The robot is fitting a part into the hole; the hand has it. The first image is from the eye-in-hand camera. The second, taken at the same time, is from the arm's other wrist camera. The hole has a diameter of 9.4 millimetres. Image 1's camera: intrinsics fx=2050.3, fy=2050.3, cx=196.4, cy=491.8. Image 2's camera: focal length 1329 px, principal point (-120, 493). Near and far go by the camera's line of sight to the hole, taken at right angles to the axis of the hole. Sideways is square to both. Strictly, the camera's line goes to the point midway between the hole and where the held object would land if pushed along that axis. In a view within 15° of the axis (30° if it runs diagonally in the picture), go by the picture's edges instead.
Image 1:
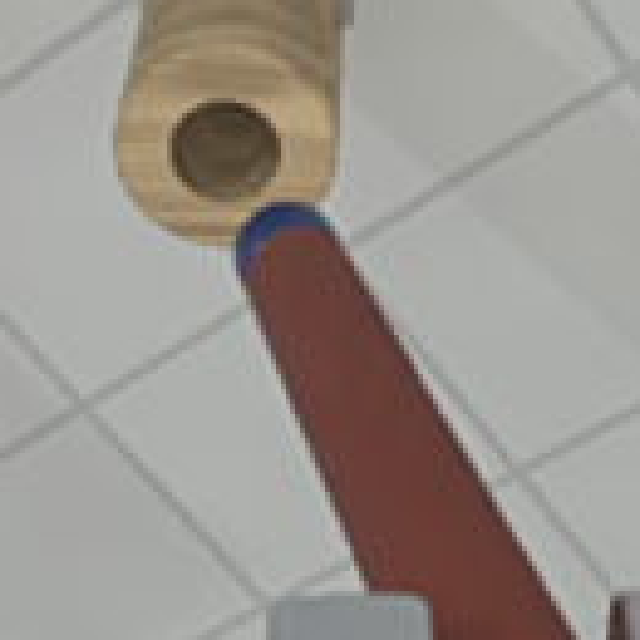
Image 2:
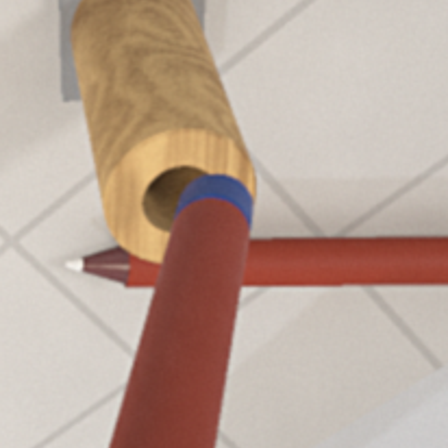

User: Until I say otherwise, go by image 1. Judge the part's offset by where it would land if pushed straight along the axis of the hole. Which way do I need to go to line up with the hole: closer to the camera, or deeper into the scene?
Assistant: Closer to the camera.
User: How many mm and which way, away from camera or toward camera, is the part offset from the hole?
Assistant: 2.0 mm away from the camera.
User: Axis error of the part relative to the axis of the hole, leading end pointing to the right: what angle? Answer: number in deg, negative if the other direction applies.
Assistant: -8.8
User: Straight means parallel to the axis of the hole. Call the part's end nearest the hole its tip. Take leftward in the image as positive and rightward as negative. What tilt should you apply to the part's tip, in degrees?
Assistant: -8.8°
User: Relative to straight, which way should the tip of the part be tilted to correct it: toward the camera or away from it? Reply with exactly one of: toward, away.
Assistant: toward
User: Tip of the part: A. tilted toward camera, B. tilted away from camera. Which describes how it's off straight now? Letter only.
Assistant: B
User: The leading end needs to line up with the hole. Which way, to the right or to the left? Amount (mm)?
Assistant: 5.6 mm left
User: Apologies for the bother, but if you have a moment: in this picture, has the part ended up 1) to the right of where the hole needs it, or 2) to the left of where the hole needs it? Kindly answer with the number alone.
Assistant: 1
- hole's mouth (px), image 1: (224, 152)
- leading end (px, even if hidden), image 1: (283, 248)
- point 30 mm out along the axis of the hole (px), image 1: (197, 345)
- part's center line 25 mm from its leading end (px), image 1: (334, 351)
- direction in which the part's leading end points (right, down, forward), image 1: [-0.10, -0.39, 0.92]
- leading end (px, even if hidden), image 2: (216, 205)
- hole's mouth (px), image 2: (180, 199)
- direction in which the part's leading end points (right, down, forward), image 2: [0.28, -0.53, 0.80]
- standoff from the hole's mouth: 11.4 mm
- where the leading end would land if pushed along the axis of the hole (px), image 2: (201, 157)
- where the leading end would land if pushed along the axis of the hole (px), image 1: (289, 180)
